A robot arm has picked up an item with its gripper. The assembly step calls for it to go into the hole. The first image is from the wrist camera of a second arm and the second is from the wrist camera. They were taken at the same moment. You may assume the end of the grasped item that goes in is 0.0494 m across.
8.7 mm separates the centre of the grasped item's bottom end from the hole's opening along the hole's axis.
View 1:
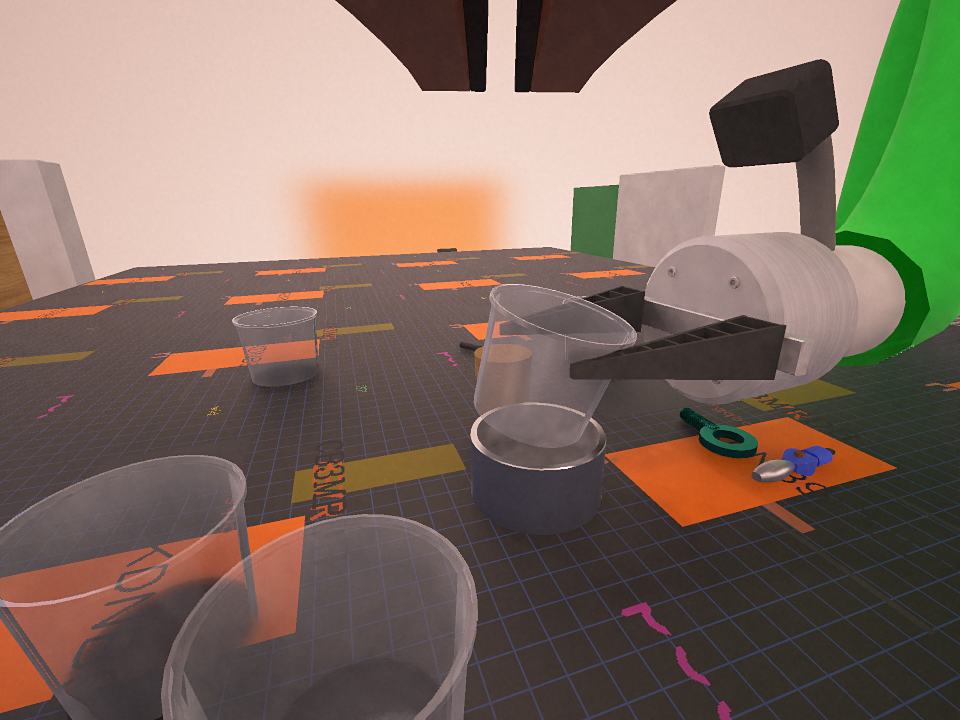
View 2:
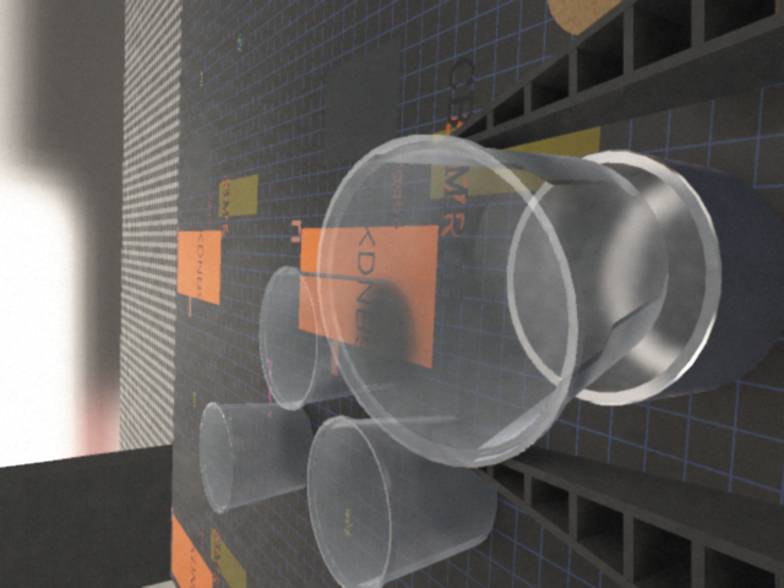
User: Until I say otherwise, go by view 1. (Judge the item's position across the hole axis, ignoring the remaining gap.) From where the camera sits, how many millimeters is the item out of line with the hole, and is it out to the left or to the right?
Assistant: 4.2 mm, to the left
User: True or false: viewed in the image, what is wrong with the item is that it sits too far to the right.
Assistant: False
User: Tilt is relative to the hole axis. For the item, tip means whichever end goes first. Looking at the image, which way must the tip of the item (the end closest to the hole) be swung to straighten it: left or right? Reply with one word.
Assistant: right
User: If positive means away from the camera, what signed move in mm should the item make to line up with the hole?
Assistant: -1.0 mm
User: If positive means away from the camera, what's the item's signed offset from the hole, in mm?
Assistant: +1.0 mm
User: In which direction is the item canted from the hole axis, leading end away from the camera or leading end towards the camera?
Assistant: away
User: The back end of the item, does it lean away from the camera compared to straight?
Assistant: No
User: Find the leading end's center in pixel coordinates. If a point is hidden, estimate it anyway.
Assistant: (528, 411)
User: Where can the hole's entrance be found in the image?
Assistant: (537, 430)
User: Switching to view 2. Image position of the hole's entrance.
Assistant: (594, 278)
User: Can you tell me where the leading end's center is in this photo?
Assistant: (559, 265)
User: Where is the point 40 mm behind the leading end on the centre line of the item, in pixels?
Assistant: (451, 297)
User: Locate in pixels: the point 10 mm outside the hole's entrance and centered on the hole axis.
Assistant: (565, 277)
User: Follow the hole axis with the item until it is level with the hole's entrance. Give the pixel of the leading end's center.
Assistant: (583, 266)
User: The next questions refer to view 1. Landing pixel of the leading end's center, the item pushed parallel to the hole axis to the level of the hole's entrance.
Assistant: (527, 429)
